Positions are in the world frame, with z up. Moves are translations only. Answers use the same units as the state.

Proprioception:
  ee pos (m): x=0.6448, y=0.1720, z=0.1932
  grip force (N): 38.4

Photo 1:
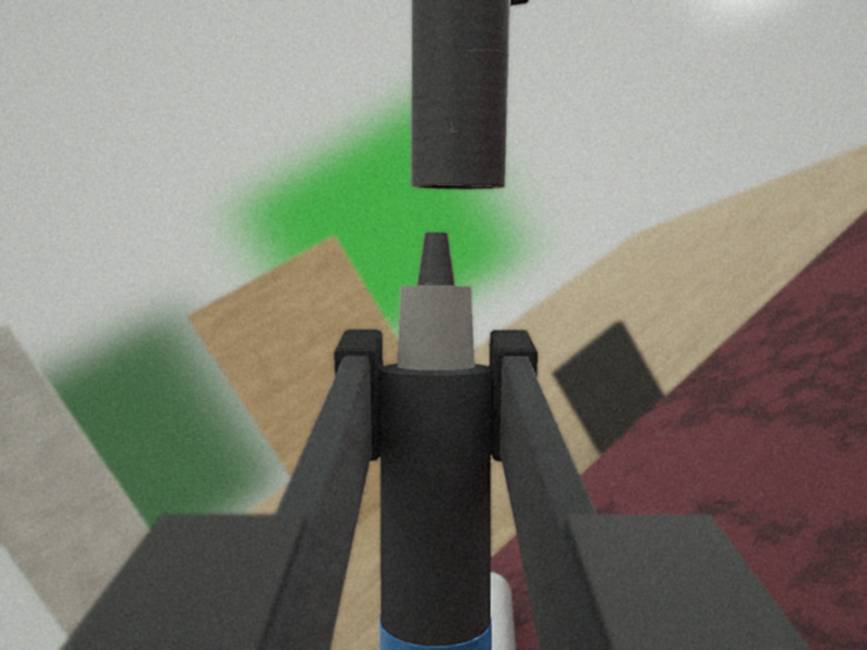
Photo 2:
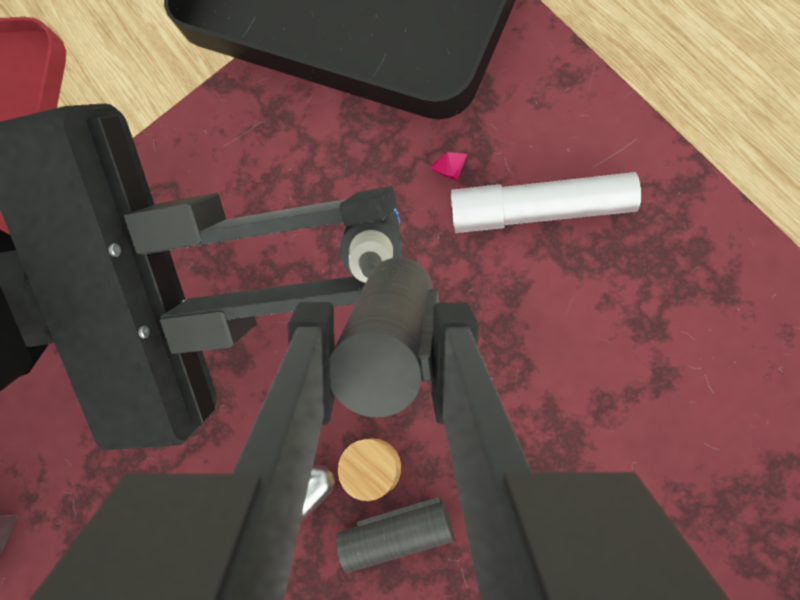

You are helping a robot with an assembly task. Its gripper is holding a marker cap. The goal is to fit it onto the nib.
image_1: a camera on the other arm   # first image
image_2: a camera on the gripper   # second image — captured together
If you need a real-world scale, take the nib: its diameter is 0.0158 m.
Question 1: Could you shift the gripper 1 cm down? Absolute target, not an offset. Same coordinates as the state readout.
x=0.6448, y=0.1720, z=0.1832
